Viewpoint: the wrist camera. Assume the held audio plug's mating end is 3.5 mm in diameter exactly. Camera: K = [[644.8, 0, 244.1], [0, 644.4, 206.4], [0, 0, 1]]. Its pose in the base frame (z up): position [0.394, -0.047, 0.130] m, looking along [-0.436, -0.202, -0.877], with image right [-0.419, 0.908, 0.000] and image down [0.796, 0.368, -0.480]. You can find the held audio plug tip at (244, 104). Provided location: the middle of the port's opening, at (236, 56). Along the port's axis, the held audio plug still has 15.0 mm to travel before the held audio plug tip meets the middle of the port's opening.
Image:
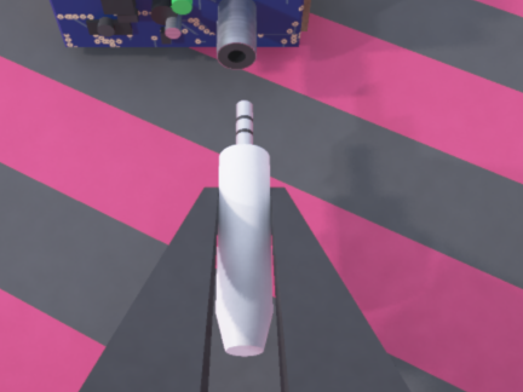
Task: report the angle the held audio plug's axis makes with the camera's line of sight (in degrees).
52

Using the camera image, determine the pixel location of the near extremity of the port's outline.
(236, 50)

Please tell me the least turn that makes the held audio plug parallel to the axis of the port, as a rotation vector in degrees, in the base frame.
[0, 0, 0]

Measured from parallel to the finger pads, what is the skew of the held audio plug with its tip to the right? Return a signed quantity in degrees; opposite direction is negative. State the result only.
0

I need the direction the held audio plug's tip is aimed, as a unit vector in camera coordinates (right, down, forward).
[0.00, -0.88, 0.48]

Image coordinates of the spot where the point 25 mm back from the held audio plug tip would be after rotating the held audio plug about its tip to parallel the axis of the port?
(244, 204)

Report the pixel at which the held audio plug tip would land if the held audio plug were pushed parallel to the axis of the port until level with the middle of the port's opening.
(244, 51)

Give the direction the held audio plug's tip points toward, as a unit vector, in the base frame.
[-0.91, -0.42, 0.00]

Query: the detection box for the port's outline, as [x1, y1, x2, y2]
[227, 50, 245, 62]

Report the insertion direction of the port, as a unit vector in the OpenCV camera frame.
[0.00, -0.88, 0.48]

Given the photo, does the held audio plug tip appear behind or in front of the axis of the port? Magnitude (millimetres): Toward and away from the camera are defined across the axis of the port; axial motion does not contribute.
2 mm in front

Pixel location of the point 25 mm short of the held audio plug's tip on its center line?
(244, 204)

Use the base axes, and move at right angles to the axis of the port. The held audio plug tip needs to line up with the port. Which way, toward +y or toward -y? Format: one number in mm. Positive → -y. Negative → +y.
2

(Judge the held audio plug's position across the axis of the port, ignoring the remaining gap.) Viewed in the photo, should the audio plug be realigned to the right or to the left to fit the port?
Left

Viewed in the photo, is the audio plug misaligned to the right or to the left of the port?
Right

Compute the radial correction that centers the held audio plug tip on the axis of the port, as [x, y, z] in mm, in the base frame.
[0.8, -1.6, -1.6]
